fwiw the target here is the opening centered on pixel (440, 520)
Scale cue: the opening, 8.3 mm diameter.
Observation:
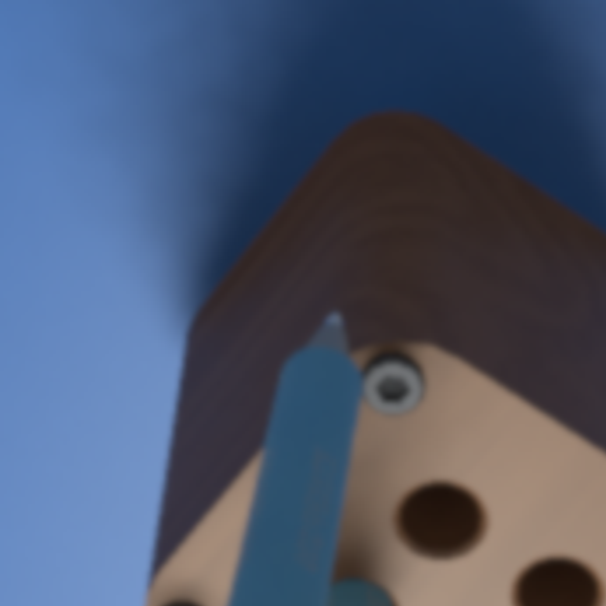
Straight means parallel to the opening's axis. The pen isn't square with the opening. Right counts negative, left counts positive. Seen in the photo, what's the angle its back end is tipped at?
4.9°

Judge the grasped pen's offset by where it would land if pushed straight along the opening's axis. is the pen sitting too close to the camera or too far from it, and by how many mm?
too close to the camera, 23 mm

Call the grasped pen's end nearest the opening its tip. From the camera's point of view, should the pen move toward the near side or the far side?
Toward the far side.

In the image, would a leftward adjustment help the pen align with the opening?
No
